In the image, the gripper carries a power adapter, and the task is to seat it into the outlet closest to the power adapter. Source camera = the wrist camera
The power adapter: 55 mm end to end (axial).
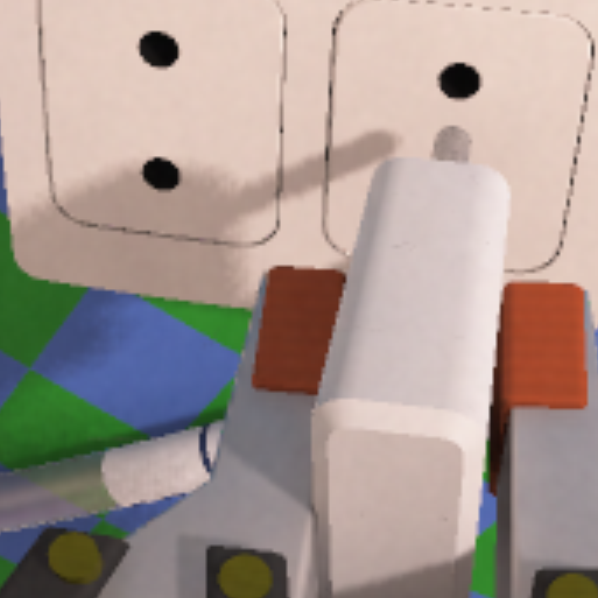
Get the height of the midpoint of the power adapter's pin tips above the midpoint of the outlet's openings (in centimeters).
0.56
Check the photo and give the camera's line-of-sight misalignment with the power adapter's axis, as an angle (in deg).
38
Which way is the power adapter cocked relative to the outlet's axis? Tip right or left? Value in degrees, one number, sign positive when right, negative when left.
+4
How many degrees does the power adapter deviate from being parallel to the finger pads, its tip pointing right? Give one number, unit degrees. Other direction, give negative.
+4
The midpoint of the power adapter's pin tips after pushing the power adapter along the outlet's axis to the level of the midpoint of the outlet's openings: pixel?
(450, 174)
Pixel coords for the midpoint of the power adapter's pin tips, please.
(449, 199)
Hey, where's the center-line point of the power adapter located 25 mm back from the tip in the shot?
(427, 336)
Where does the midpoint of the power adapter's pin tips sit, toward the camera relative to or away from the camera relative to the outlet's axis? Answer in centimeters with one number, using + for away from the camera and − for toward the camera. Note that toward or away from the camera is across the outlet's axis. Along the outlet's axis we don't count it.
+0.46
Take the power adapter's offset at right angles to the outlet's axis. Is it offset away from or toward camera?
Away
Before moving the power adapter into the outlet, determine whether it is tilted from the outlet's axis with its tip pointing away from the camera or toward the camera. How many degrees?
3° toward
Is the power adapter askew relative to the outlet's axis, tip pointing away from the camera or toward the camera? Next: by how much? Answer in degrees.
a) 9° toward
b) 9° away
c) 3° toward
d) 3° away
c
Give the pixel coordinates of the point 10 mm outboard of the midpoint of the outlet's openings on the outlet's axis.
(450, 189)
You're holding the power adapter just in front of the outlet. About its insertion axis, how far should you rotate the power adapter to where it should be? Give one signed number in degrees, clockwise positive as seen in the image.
+2°
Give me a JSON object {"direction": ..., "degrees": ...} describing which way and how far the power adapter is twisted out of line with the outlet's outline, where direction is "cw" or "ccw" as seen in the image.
{"direction": "ccw", "degrees": 2}
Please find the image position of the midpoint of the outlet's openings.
(452, 145)
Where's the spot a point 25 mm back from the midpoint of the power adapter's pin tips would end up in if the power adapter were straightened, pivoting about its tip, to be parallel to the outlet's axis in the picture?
(445, 329)
